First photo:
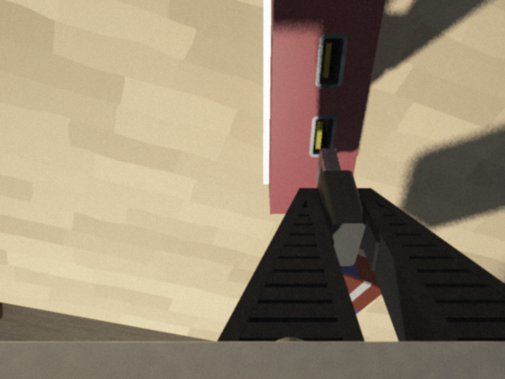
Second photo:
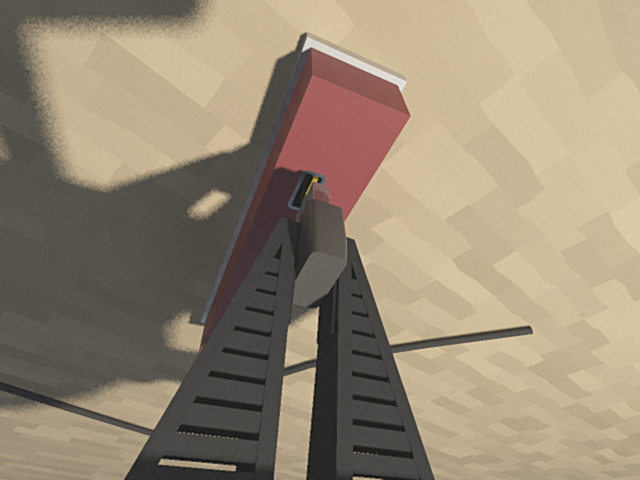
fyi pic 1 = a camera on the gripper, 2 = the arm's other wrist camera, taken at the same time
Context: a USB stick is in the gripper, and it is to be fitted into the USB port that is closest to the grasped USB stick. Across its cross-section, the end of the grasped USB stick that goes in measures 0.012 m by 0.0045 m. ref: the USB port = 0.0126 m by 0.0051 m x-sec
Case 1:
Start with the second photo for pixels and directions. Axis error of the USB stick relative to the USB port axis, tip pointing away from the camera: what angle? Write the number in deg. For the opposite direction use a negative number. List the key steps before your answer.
If it were straight, the USB stick would be seen about 39° from end-on
It's seen about 35° from end-on
Its back end leans 39 - 35 = 4° closer to the camera, so its tip points farther from the camera
So: 4

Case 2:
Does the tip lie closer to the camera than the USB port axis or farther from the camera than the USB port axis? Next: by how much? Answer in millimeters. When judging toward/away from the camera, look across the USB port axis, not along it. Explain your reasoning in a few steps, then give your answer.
The second photo: tip at x=311, y=201, USB port at x=306, y=192
The first photo: tip at x=325, y=164, USB port at x=322, y=137
Let g be the gap along the axis, d the offset away from the second photo's camera, and s the offset to the right in the second photo
s ≈ 1.4 mm
In the second photo it looks 2.4 mm out along the axis: 0.61 g + 0.79 d - 0.01 s = 2.4
In the first photo it looks 7.7 mm out along the axis: 0.57 g - 0.81 d + 0.1 s = 7.7
Solving: g = 8.4 mm, d = -3.4 mm
So: 3.4 mm closer
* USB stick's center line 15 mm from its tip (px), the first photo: x=333, y=201
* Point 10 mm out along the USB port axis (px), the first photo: x=327, y=157
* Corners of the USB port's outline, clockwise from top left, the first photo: x=315, y=118, x=333, y=118, x=329, y=154, x=312, y=154
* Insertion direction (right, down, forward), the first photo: [0.00, -0.65, 0.76]
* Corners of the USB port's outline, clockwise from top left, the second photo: x=306, y=172, x=323, y=178, x=306, y=210, x=290, y=205
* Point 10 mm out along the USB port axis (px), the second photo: x=306, y=214
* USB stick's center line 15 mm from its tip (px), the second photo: x=313, y=237
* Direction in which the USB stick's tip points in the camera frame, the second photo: [-0.04, -0.65, 0.76]
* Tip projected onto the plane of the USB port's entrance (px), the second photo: x=311, y=182
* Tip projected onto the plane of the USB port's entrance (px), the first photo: x=321, y=147
